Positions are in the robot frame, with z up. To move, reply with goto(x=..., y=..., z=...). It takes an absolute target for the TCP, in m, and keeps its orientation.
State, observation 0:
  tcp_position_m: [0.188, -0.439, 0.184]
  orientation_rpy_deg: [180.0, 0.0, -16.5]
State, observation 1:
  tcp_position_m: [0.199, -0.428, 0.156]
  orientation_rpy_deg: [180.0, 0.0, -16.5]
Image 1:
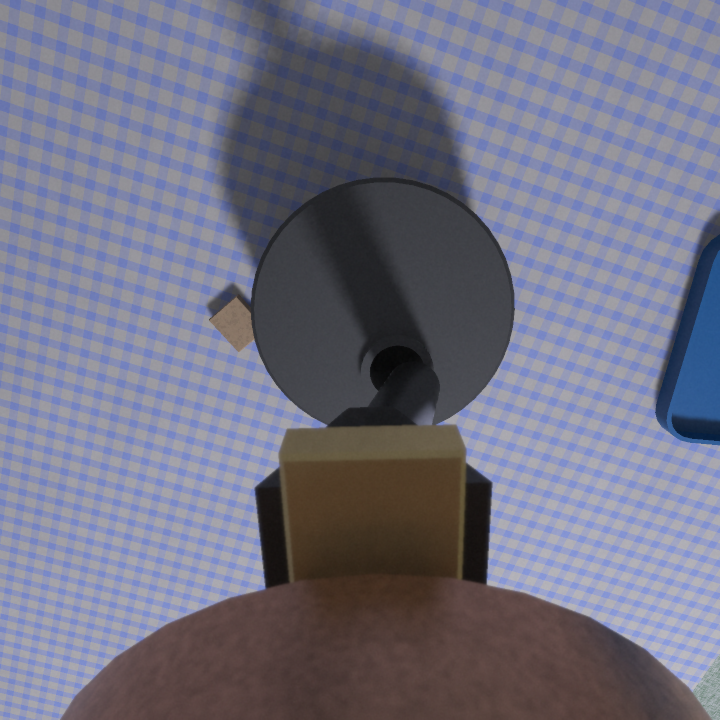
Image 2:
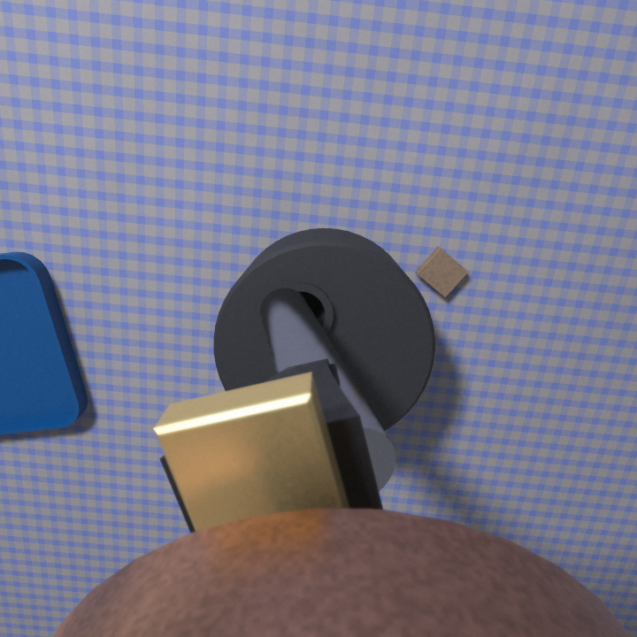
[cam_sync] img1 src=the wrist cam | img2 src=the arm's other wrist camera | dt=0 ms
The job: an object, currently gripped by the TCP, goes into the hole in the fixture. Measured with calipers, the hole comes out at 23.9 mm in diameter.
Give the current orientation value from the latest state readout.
[180.0, 0.0, -16.5]
